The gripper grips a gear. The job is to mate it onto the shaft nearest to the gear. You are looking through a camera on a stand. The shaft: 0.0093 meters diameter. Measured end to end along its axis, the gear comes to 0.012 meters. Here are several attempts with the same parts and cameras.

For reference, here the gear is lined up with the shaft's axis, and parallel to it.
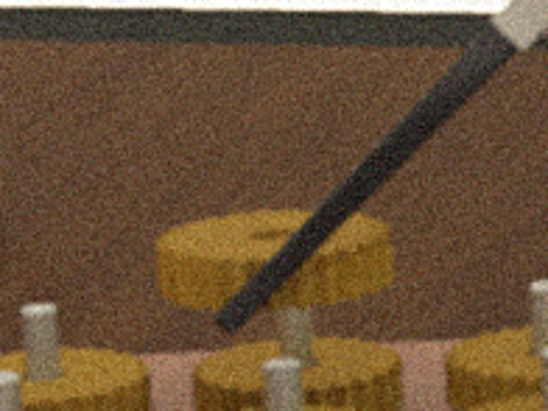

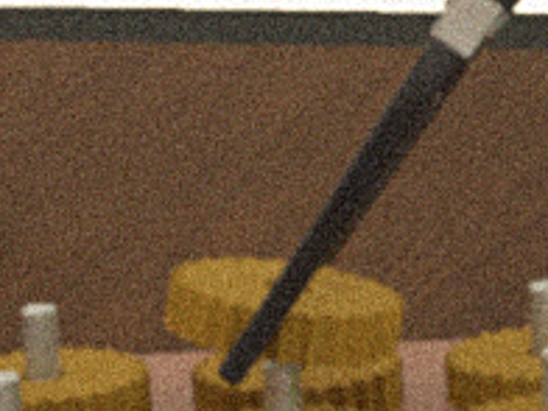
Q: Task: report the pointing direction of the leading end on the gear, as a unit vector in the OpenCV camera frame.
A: [-0.15, 0.97, 0.18]

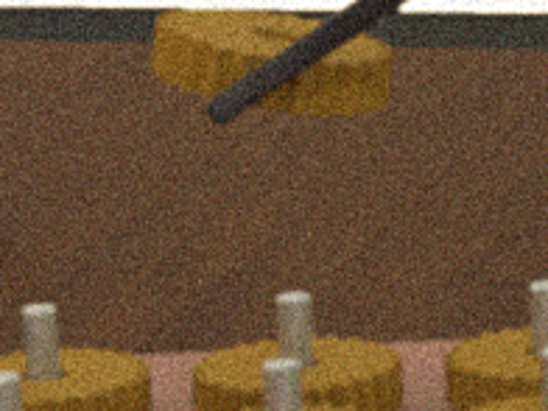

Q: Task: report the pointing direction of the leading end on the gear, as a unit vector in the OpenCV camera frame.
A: [-0.17, 0.96, 0.23]

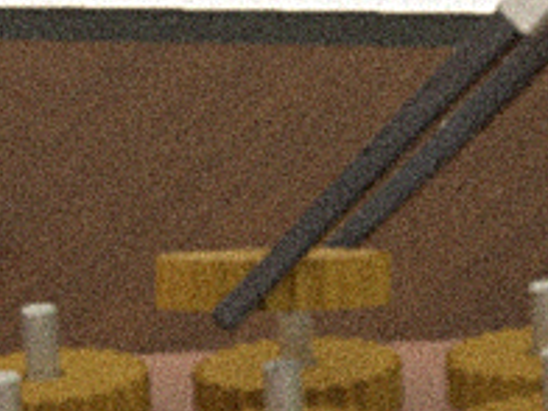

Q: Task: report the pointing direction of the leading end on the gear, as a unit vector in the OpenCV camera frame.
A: [0.01, 1.00, 0.02]

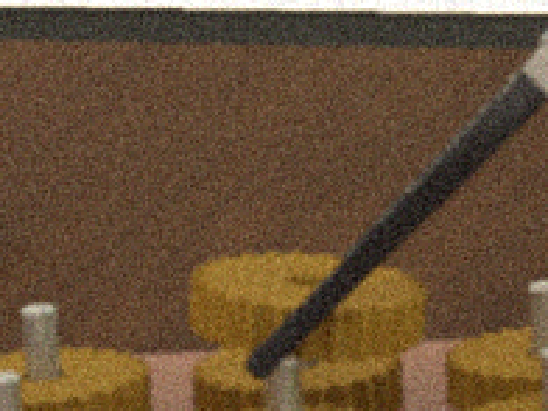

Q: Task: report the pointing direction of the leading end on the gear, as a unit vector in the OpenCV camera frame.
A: [-0.09, 0.97, 0.21]
